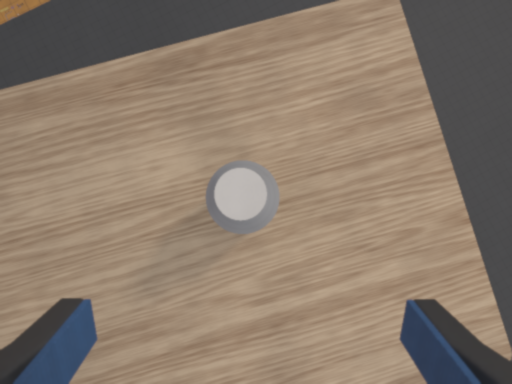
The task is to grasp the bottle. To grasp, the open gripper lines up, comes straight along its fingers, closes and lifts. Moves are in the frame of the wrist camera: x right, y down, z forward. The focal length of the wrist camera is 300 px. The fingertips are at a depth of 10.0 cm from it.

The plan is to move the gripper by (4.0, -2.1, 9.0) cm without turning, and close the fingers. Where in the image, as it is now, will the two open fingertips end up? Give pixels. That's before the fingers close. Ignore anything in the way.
(235, 224) and (395, 225)

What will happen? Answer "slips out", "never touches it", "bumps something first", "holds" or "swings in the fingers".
bumps something first

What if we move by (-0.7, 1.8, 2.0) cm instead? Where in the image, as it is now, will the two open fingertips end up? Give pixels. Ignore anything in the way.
(105, 342) and (361, 342)

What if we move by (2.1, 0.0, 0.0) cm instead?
(159, 319) and (465, 319)

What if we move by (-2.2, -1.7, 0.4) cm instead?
(37, 264) and (333, 265)
